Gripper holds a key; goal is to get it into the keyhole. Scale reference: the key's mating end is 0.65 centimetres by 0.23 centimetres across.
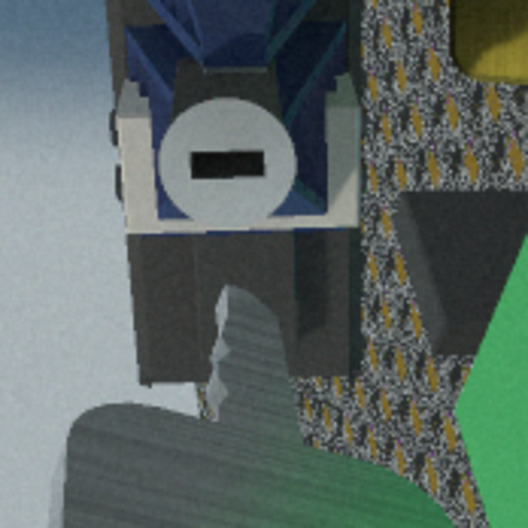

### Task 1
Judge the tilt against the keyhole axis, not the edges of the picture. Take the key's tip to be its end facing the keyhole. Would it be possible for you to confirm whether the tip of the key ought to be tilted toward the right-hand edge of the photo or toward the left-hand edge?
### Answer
It ought to be tilted toward the right-hand edge.

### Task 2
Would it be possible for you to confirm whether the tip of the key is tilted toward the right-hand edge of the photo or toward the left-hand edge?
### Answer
It is tilted toward the left-hand edge.

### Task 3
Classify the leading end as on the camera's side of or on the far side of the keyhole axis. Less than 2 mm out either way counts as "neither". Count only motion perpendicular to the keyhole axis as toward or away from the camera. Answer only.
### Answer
far side

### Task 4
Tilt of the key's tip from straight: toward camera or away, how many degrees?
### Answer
Toward, 3.3°

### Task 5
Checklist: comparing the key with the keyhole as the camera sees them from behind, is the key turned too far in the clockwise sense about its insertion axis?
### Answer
Yes

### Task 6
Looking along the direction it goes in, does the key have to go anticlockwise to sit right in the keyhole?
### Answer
Yes
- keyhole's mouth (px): (227, 164)
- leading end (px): (231, 299)
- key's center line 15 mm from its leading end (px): (246, 399)
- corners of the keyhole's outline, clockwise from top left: (189, 152), (264, 149), (265, 177), (191, 179)
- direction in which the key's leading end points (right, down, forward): [-0.14, -0.51, 0.85]
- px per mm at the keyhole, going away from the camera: 10.4
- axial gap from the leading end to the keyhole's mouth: 15.8 mm
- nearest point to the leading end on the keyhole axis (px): (227, 232)
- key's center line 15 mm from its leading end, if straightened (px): (232, 389)
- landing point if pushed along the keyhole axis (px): (231, 225)
